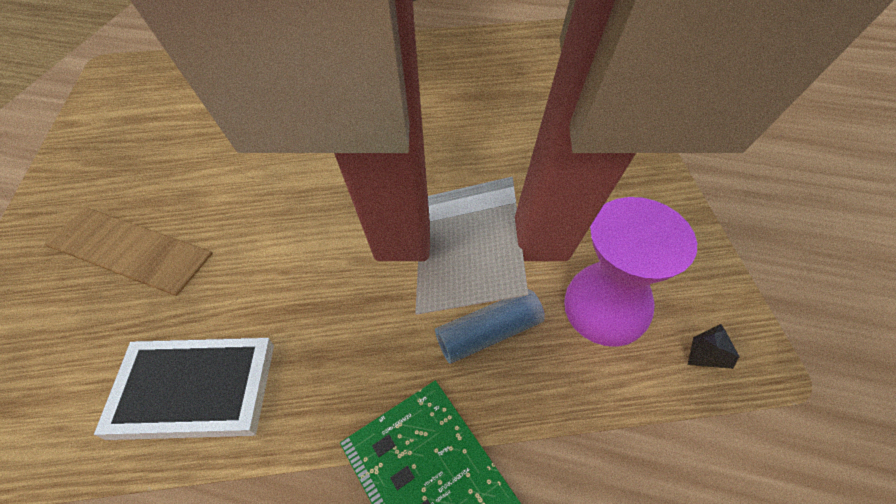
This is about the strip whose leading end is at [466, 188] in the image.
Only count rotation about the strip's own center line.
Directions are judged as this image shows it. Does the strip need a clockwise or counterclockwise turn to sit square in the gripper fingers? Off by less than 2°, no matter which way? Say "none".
clockwise
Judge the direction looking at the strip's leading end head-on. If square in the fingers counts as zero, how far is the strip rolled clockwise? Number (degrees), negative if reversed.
17
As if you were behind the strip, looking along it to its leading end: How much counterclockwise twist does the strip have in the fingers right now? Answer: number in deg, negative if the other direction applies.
17
